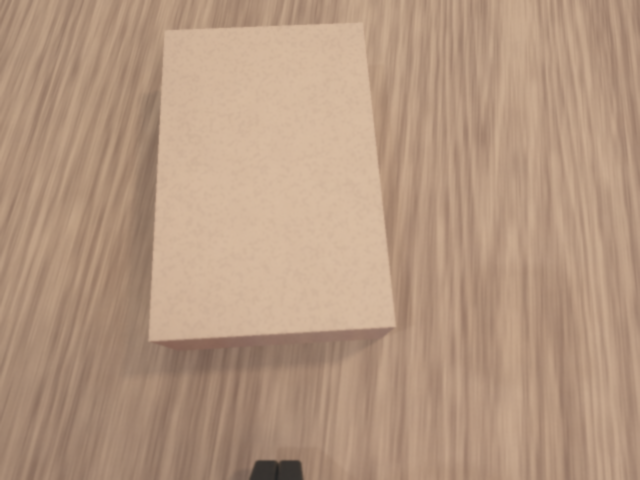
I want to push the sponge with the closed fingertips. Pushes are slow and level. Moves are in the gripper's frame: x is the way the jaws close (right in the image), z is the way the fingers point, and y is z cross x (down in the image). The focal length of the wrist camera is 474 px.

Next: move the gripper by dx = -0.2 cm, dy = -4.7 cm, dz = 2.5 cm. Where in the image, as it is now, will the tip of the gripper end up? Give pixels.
(277, 290)

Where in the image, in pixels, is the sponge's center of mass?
(272, 183)

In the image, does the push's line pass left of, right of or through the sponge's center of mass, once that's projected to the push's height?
Through it

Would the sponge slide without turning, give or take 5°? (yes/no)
yes
